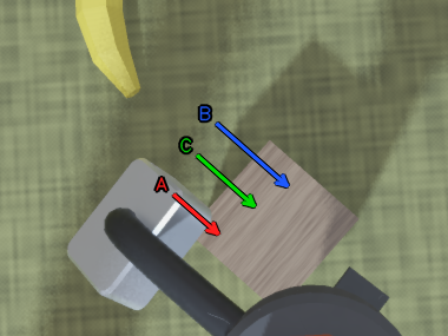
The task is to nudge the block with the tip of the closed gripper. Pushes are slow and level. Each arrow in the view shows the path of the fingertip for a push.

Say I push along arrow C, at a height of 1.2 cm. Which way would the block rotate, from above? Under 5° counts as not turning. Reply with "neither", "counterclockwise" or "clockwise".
neither
